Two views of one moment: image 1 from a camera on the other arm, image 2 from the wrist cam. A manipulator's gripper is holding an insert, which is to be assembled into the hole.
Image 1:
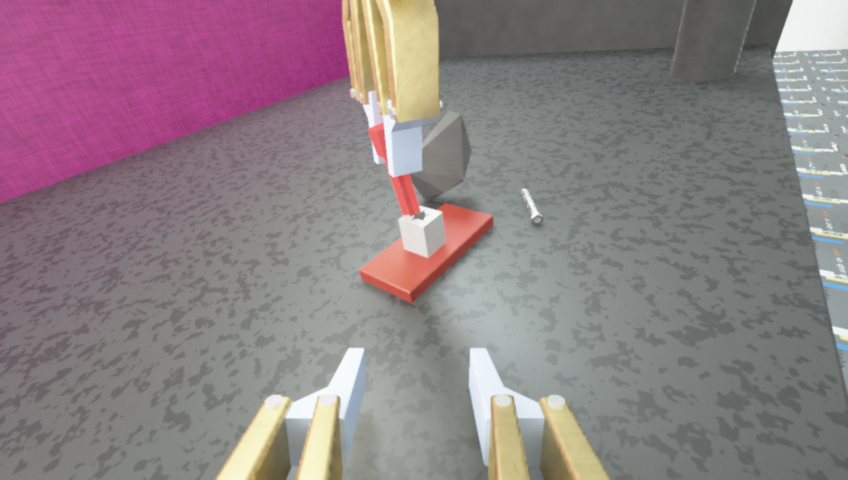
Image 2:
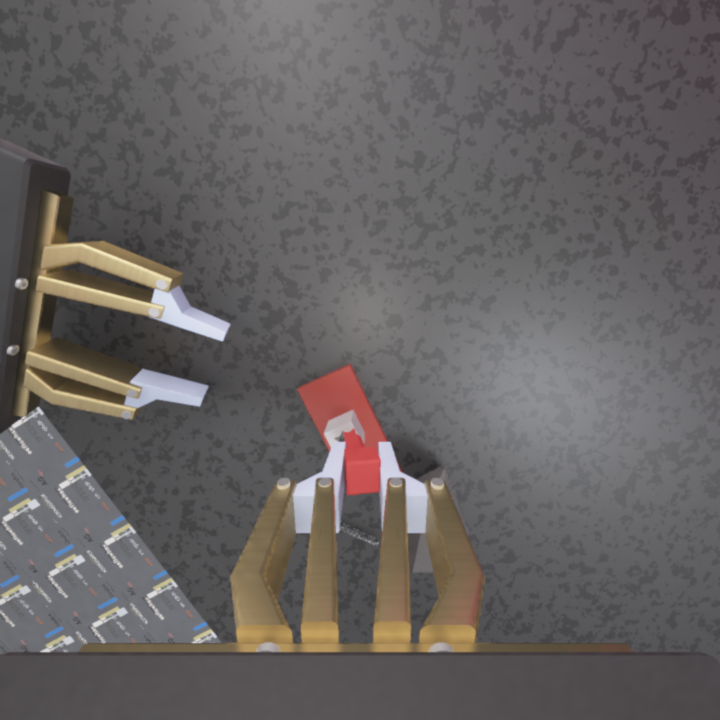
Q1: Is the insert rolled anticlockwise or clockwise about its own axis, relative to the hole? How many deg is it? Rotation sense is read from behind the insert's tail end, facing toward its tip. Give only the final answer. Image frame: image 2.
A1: Clockwise, 25°
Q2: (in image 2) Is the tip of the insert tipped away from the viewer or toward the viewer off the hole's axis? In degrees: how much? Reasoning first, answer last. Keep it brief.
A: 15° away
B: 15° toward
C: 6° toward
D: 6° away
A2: Tip at [351, 436]
30 mm back along its center line: [358, 458]
If it were straight, that would be at [347, 463]
The difference has a component of 6.0 px toward the viewer
At about 2.0 px/mm, that's 6.0 / 2.0 = 3.0 mm
Its tail end leans asin(3.0 / 30) = 6° that way, so its tip points away from the viewer
Answer: D
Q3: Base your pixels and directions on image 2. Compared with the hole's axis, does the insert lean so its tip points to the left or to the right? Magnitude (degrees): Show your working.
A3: Tip at [351, 436]
30 mm back along its center line: [358, 458]
If it were straight, that would be at [347, 463]
The difference has a component of 9.7 px to the right
At about 2.13 px/mm, that's 9.7 / 2.13 = 4.6 mm
Its tail end leans asin(4.6 / 30) = 9° that way, so its tip points to the left
Answer: Left, 9°
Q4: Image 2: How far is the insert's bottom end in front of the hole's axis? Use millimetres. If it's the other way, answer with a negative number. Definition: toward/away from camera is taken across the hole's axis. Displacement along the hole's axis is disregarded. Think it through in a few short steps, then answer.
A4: Image 2: tip at [351, 436], hole at [344, 440]
Image 1: tip at [412, 212], hole at [420, 215]
Let g be the gap along the axis, d the offset away from image 2's camera, and s the offset to the right in image 2
s ≈ 3.7 mm
In image 2 it looks -2.5 mm out along the axis: 0.42 g + 0.91 d - 0.02 s = -2.5
In image 1 it looks 2.4 mm out along the axis: 0.87 g + 0.1 d + 0.49 s = 2.4
Solving: g = 1.0 mm, d = -3.1 mm
Answer: 3.1
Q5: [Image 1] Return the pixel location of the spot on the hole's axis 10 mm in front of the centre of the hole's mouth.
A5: [417, 199]
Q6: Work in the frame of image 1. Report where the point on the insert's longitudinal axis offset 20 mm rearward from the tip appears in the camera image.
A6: [401, 178]
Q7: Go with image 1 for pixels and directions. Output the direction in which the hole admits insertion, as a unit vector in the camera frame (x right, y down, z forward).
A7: [0.14, 0.82, 0.56]
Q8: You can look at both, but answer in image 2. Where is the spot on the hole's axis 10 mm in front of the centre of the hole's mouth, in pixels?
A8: [342, 448]
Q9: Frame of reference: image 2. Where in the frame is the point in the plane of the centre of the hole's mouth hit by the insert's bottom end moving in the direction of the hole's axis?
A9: [351, 435]
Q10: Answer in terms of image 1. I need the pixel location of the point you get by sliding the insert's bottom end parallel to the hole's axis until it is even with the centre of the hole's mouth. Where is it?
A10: [413, 214]
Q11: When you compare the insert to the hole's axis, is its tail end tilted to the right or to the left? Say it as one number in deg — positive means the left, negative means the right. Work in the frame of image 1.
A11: 7
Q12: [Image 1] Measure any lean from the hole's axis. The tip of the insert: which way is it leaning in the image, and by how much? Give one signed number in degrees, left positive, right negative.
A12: -7°
